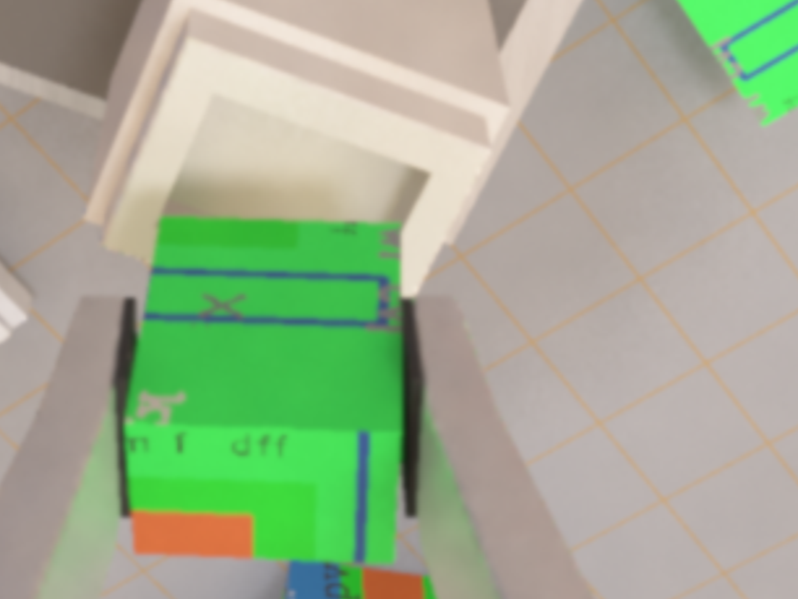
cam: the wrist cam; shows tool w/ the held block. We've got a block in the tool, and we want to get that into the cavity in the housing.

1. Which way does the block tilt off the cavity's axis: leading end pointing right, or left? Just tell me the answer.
right

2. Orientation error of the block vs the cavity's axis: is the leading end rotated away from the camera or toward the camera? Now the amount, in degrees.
toward, 7°

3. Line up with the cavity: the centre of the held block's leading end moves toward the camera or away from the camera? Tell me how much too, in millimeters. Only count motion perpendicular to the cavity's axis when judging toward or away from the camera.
toward, 2.5 mm
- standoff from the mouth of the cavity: 12.9 mm
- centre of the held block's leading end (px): [280, 283]
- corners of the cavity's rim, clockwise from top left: [212, 92], [432, 172], [366, 301], [154, 227]

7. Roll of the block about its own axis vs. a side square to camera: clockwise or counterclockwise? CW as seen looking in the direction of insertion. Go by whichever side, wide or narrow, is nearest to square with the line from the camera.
counterclockwise

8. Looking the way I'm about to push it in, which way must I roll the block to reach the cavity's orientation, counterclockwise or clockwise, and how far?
Clockwise, 22°.
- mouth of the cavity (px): [292, 200]
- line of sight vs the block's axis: 39°
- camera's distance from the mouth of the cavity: 20.2 cm
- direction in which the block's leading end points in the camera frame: [0.06, -0.61, 0.79]
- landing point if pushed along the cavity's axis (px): [281, 220]
